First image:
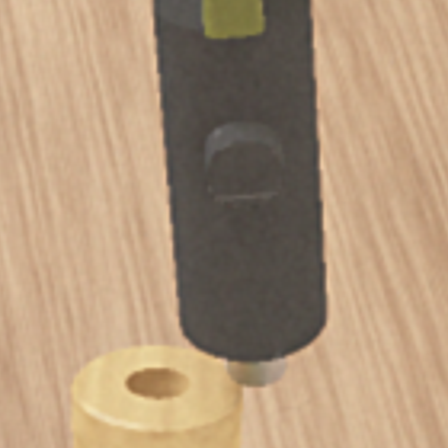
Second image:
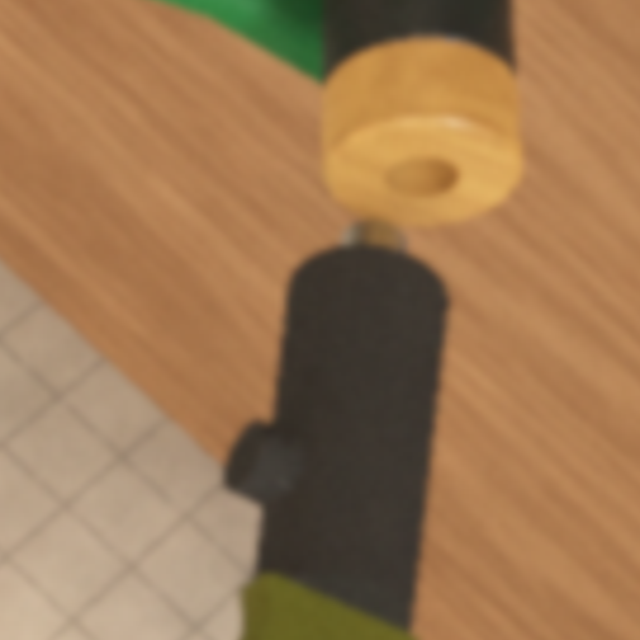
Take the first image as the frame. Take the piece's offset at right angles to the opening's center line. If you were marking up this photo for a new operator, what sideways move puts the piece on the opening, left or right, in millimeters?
Left, 8.7 mm

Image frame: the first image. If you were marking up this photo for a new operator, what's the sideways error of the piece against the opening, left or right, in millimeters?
Right, 8.7 mm

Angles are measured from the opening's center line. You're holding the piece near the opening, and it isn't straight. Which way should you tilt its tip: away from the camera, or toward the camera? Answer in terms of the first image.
toward

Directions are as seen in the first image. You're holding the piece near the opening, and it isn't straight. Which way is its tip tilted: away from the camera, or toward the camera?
away

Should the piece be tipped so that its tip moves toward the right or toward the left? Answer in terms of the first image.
Its tip should move toward the left.

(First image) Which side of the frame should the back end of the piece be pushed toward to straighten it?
Right

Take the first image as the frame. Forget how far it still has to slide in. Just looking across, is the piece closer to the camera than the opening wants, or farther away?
farther away

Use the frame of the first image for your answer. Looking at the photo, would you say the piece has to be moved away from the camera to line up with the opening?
No
